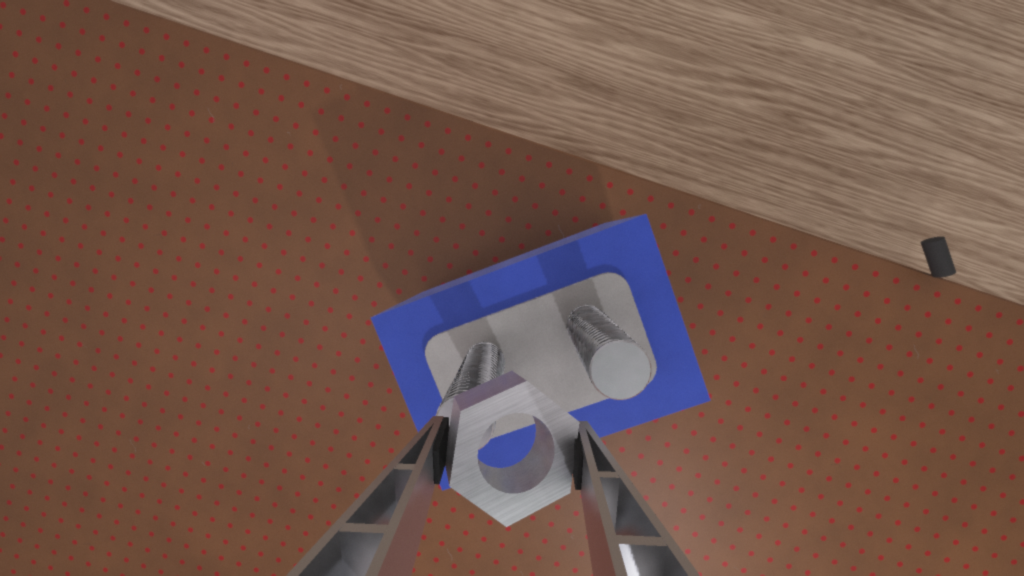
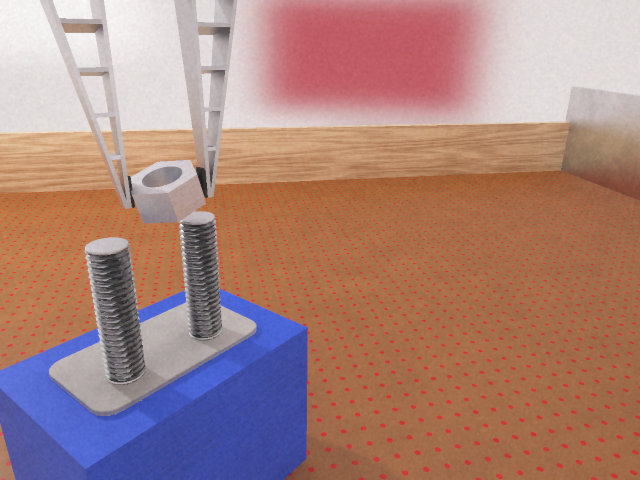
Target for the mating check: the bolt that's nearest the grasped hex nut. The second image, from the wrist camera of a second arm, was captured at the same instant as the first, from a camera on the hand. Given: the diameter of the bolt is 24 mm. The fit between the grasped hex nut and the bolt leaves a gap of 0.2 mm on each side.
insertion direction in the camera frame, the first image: [0.04, -0.11, 0.99]
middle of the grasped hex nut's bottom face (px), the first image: (502,432)
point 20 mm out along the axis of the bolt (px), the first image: (455,451)
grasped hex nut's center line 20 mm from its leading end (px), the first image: (516,452)
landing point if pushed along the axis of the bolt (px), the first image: (504,419)

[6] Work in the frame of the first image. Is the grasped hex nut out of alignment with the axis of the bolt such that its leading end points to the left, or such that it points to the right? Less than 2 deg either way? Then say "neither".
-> left

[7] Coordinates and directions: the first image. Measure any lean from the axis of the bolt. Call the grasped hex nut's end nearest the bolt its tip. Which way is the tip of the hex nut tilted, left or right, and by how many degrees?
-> Left, 13 degrees

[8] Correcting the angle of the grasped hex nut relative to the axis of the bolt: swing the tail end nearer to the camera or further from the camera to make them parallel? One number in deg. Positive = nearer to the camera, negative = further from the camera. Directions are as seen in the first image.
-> -12
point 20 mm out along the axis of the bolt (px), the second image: (194,186)
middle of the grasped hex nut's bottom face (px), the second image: (172,205)
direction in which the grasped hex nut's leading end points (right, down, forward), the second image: [0.14, 0.79, 0.59]

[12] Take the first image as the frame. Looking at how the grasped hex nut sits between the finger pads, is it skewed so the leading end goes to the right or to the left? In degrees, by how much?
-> left, 15 deg
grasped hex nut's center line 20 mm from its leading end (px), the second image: (162,177)
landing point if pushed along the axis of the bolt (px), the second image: (174,221)
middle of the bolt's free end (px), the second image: (197,216)

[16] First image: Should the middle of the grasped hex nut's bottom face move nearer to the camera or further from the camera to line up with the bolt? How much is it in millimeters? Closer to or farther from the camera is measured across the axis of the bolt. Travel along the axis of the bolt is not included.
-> further, 6 mm

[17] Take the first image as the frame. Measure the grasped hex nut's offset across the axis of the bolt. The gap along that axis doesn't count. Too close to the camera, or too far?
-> Too close.
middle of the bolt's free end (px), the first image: (464,425)

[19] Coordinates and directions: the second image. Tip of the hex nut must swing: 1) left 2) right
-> 1

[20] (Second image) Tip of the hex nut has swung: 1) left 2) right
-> 2
